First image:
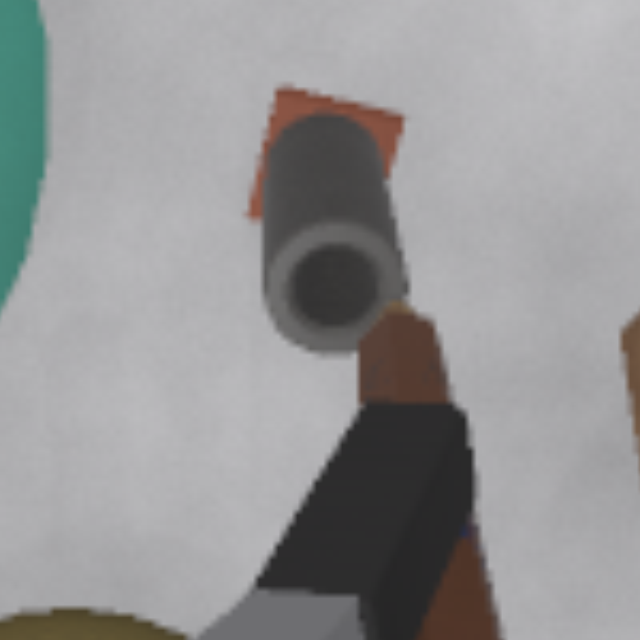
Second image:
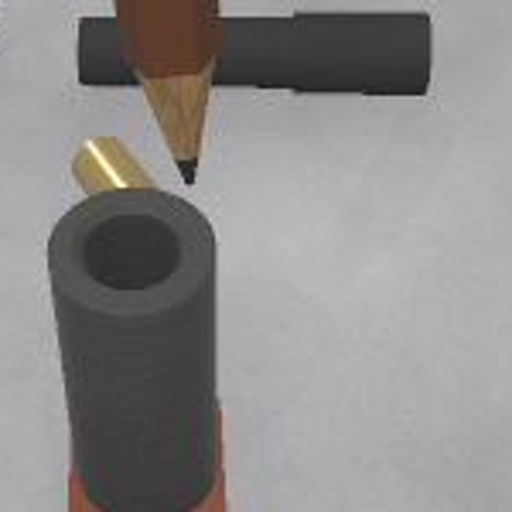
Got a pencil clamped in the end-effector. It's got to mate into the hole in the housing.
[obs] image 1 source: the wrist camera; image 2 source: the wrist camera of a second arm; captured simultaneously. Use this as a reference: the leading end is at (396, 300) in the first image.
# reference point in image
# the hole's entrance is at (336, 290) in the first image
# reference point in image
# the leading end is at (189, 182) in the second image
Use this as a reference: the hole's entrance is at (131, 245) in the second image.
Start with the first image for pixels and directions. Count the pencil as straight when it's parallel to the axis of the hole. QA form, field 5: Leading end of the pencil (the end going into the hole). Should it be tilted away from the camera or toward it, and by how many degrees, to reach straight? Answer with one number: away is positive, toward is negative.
-7.0°
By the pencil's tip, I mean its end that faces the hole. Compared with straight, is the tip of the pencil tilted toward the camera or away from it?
The tip is tilted 7.0° away from the camera.
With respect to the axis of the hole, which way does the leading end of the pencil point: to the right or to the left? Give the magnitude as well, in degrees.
Right, 2.0°
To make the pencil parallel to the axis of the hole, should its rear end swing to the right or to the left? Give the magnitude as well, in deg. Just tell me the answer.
Right, 2.0°
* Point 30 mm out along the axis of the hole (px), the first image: (351, 414)
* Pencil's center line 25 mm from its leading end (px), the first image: (404, 379)
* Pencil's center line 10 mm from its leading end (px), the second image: (179, 105)
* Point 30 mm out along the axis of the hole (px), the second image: (115, 24)
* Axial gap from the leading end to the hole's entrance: 6.2 mm
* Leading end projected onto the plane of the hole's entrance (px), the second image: (190, 223)
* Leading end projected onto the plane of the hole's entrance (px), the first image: (391, 278)
